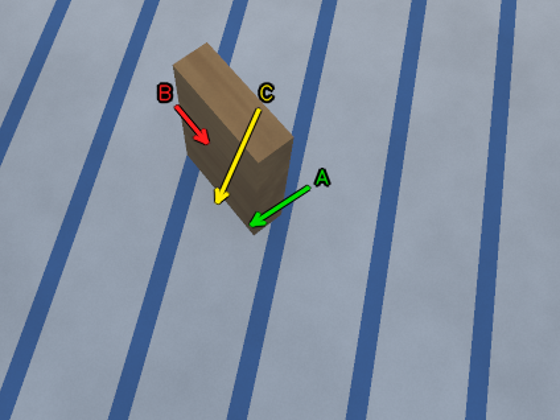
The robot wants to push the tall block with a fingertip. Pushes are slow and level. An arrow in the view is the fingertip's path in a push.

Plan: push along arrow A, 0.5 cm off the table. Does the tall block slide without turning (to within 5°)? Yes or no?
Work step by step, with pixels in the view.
The push goes from (307, 187) to (252, 224).
In the view, it goes mostly left.
The center of mass is at (232, 147). Projected to the push's height, it's at (233, 179).
The push's line passes below the center of mass.
Pushing left, below the center of mass, turns it clockwise.
Answer: No
